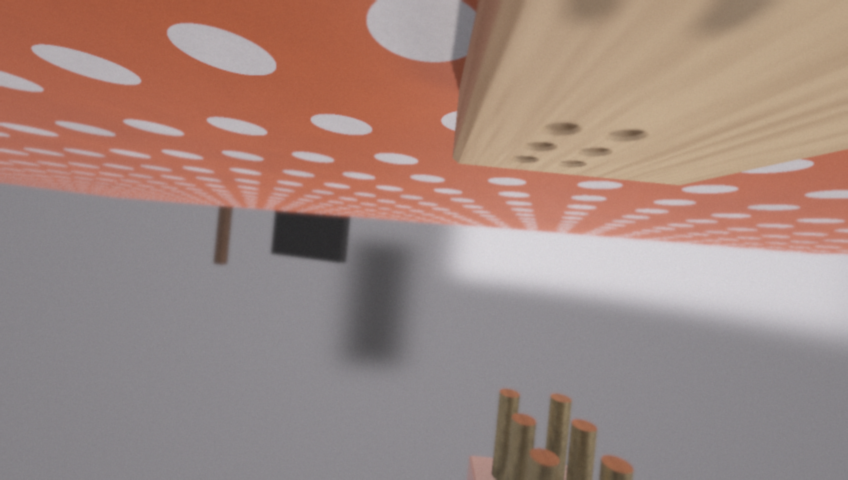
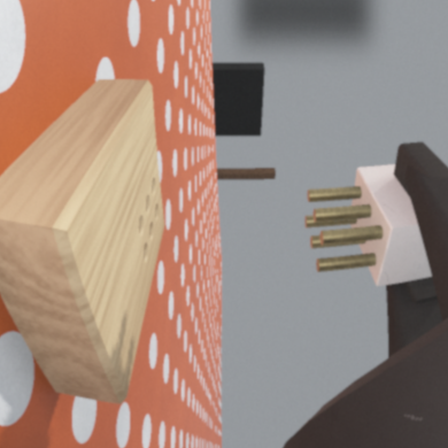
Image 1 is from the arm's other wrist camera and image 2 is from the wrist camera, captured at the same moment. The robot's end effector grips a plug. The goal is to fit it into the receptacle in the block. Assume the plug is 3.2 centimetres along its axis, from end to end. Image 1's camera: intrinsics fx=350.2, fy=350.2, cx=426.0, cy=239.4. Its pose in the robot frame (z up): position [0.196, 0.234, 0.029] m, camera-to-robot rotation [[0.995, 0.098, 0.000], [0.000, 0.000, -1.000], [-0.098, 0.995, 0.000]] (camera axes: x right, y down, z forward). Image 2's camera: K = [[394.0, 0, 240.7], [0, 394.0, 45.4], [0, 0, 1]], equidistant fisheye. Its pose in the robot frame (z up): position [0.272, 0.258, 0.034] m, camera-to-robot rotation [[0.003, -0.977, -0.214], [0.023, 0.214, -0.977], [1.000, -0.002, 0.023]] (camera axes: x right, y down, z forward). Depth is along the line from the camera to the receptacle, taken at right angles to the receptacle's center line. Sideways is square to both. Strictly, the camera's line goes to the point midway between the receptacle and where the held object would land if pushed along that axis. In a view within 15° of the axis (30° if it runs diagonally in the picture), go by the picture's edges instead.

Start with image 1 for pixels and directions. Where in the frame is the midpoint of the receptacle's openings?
[567, 149]
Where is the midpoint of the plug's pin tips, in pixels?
[554, 422]
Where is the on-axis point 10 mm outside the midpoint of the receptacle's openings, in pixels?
[560, 217]
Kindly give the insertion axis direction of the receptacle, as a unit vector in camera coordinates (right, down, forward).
[0.10, -1.00, 0.00]
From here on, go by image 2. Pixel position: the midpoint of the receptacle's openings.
[149, 218]
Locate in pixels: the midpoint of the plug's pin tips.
[313, 229]
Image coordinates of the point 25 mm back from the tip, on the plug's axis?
[413, 218]
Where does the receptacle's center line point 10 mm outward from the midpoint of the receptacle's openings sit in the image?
[191, 219]
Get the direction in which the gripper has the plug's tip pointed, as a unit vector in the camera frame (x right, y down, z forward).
[-1.00, 0.00, -0.02]
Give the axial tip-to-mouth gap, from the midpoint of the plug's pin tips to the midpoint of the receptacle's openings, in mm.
37.5 mm
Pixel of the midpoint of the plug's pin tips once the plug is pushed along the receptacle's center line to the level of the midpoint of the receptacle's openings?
[146, 229]
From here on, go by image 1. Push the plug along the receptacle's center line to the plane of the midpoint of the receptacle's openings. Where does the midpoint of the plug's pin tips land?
[581, 140]
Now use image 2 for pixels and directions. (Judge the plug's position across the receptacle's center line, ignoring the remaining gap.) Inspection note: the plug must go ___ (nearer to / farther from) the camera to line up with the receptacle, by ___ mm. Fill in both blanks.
Farther from, 3.6 mm
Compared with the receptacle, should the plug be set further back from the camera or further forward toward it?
Further back
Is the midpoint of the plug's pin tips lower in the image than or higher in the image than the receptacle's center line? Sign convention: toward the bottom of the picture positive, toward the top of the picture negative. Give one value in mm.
2.8
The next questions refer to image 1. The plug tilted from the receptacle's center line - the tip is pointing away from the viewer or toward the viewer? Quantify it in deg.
0°
